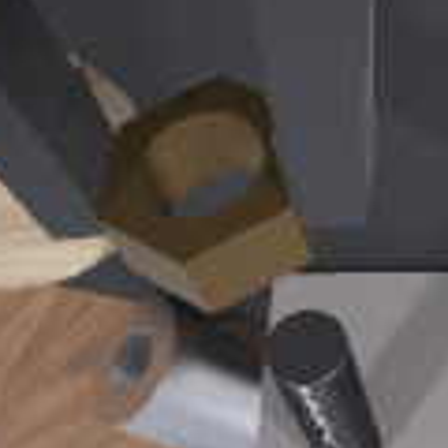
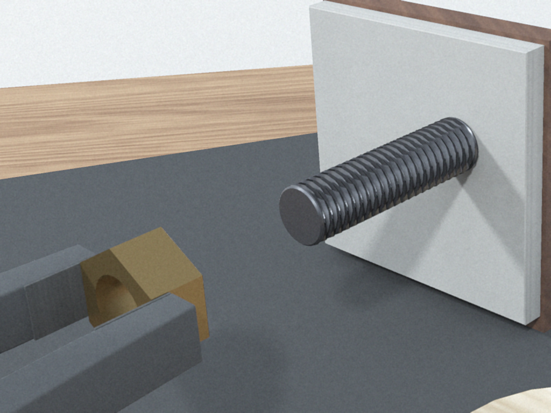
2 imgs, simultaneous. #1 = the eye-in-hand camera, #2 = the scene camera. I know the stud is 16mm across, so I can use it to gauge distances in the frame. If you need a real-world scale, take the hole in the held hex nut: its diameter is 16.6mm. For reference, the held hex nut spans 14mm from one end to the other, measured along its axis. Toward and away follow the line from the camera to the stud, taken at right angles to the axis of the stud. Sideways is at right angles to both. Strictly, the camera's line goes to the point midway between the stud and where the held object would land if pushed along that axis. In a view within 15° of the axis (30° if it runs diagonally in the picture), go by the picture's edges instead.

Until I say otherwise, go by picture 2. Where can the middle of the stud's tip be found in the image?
(299, 216)
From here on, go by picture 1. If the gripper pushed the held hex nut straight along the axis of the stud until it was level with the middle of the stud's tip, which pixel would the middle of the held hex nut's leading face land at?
(285, 346)
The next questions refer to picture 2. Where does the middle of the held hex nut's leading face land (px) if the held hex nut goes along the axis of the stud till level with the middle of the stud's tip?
(309, 221)
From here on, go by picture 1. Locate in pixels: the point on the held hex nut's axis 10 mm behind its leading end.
(207, 178)
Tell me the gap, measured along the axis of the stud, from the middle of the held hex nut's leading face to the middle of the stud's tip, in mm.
42.0
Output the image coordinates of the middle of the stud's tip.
(304, 347)
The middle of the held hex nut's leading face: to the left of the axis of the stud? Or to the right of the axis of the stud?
Left
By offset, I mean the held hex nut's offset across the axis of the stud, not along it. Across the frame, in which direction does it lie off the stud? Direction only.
left
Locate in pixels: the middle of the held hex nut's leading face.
(226, 219)
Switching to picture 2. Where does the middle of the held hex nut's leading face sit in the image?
(169, 287)
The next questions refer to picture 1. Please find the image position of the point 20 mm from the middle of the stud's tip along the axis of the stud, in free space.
(282, 294)
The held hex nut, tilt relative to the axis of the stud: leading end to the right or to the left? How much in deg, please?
0.7° right
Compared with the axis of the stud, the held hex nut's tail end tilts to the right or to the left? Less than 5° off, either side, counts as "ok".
ok
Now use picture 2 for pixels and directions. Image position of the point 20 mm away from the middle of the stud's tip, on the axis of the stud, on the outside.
(235, 246)
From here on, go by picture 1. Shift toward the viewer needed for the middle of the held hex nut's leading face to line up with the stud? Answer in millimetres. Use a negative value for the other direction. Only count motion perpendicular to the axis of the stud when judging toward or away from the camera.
+1.9
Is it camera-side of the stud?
No.
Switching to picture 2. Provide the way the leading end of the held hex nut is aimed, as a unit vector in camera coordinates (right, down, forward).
[0.74, -0.33, 0.59]
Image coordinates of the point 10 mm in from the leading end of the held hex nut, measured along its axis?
(132, 304)
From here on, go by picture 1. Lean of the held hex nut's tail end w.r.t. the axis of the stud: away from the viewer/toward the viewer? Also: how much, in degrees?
0.0°
